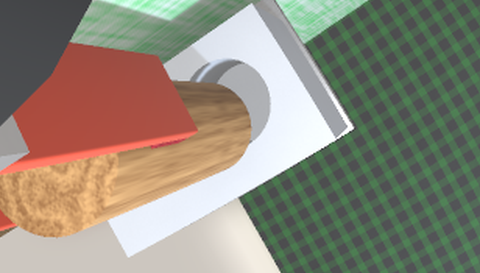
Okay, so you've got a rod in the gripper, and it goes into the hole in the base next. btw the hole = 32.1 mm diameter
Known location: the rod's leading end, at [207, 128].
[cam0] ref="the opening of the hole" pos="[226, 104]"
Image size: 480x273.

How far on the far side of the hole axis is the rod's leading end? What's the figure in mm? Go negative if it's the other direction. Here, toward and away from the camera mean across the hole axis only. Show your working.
Leading end at [207, 128], hole at [226, 104]
Gap along the axis ≈ 3.5 mm
Pushed straight in, it lands at [210, 127]
Its miss has a component of 19.3 px to the far side
Scale that way ≈ 2.71 px/mm
Offset = 19.3 / 2.71 = 7.1 mm
=> 7.1
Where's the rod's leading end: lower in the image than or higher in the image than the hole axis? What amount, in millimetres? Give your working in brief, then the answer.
Leading end at [207, 128], hole at [226, 104]
Gap along the axis ≈ 3.5 mm
Pushed straight in, it lands at [210, 127]
Its miss has a component of 20.3 px toward the bottom of the picture
Scale that way ≈ 2.85 px/mm
Offset = 20.3 / 2.85 = 7.1 mm
=> lower, 7.1 mm
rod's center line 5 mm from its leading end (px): [202, 128]
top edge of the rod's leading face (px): [200, 83]
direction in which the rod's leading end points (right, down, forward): [0.42, 0.00, 0.91]
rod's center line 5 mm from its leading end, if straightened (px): [202, 129]
